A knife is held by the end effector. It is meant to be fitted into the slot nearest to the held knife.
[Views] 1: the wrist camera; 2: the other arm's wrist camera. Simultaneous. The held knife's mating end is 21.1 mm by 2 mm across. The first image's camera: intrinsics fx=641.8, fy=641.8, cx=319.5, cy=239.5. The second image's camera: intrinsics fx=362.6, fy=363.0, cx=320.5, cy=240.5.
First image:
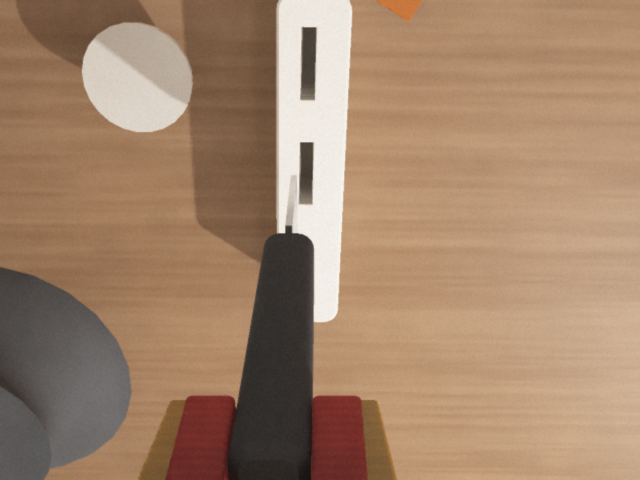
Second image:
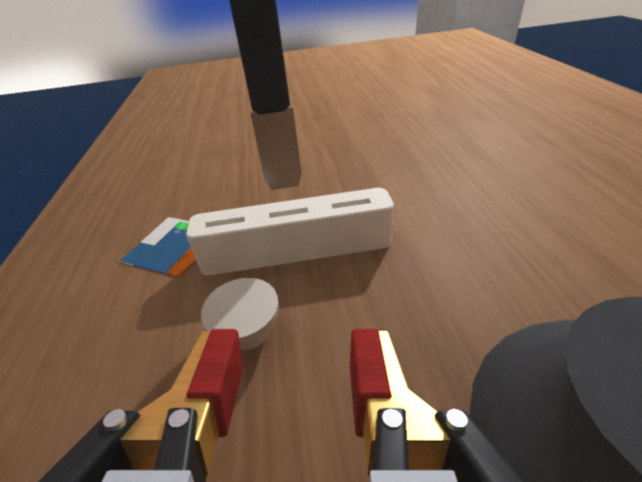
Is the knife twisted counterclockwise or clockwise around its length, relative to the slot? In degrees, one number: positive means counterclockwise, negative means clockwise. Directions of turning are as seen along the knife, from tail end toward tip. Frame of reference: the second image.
+1.7
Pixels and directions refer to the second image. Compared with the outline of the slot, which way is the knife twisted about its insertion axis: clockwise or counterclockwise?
It's twisted counterclockwise.
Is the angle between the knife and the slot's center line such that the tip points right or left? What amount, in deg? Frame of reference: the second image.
right, 0.3°
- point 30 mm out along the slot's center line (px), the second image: (281, 169)
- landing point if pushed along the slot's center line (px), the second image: (289, 215)
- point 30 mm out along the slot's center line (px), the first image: (304, 207)
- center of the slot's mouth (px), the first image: (305, 174)
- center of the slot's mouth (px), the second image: (288, 212)
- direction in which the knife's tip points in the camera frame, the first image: [0.00, -0.45, 0.89]
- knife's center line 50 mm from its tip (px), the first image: (288, 269)
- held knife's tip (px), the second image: (285, 187)
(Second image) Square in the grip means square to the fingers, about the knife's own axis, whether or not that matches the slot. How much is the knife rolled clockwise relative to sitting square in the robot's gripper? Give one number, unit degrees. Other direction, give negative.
0.0
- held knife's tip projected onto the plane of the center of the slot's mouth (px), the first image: (297, 175)
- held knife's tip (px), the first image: (295, 196)
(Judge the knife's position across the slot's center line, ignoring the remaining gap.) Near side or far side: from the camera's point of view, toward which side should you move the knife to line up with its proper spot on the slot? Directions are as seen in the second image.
Far side
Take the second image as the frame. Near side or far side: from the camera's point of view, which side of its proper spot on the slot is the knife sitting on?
Near side
